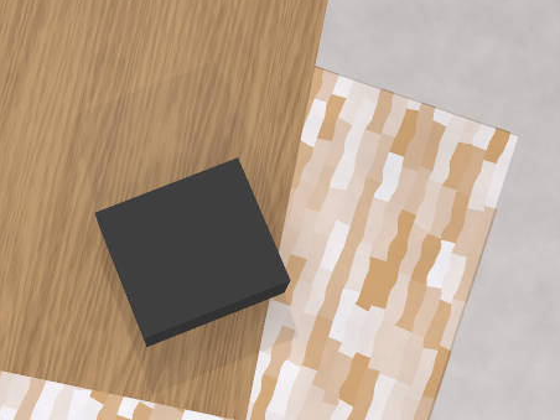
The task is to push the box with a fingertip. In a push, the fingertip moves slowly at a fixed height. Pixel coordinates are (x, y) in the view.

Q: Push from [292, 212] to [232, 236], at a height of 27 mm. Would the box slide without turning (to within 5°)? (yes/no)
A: yes
